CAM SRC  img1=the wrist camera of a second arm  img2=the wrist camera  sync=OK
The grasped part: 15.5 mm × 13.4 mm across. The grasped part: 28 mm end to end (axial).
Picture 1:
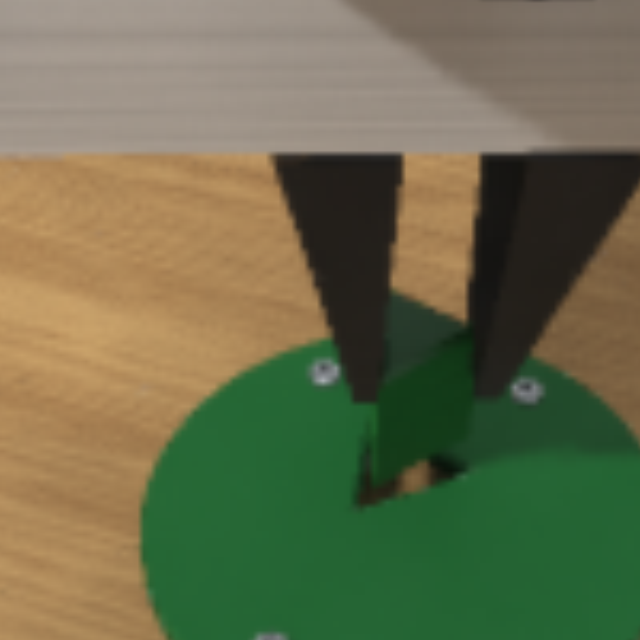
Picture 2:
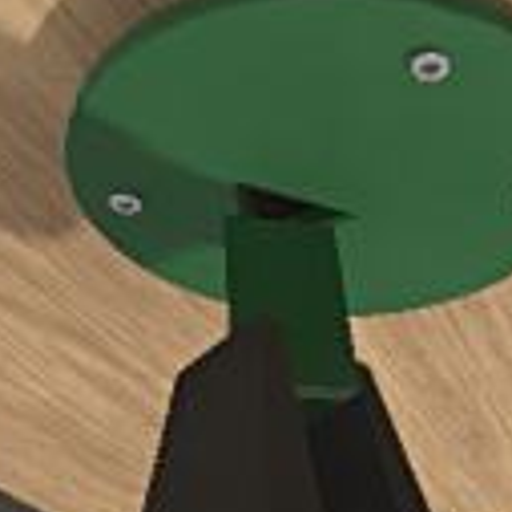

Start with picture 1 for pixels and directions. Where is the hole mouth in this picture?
[399, 462]
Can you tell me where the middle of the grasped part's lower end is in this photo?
[402, 442]
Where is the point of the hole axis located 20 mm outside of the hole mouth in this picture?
[401, 360]
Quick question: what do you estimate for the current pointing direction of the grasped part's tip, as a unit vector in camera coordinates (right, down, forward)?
[-0.07, 0.50, 0.86]
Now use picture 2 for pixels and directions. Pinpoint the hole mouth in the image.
[281, 219]
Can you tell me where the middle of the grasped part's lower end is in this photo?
[271, 237]
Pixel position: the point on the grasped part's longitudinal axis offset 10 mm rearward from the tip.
[277, 294]
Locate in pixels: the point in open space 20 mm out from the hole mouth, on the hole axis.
[276, 350]
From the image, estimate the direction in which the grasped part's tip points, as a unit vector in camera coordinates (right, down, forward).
[-0.07, -0.67, 0.74]
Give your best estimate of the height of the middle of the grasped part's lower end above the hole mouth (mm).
2 mm
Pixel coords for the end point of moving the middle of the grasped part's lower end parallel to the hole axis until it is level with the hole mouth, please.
[272, 222]
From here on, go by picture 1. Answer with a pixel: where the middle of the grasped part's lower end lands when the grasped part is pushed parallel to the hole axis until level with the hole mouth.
[401, 453]
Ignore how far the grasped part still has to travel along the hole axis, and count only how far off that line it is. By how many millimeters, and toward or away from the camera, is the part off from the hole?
2 mm away from the camera.
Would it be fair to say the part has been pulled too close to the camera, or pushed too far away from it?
pushed
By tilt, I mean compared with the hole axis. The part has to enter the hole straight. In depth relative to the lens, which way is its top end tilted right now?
Toward the lens
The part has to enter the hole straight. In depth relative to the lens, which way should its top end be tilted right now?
Away from the lens
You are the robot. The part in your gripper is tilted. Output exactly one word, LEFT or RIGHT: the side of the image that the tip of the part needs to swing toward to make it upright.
RIGHT
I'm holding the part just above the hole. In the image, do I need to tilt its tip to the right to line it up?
Yes
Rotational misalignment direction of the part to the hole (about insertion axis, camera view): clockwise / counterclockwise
counterclockwise
